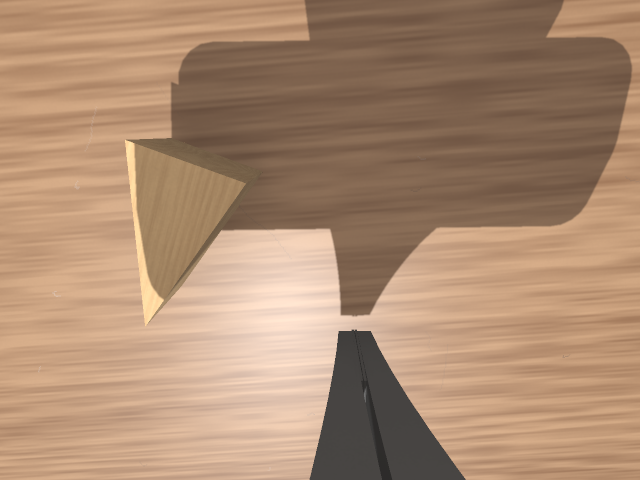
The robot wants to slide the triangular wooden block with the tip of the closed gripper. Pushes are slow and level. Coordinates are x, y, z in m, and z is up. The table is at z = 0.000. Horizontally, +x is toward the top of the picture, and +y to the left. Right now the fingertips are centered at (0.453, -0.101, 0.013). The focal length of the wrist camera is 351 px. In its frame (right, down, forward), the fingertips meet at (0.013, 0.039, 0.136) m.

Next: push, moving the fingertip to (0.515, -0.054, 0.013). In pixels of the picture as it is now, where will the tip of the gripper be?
(219, 180)

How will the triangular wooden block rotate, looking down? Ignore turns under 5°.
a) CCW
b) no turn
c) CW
a
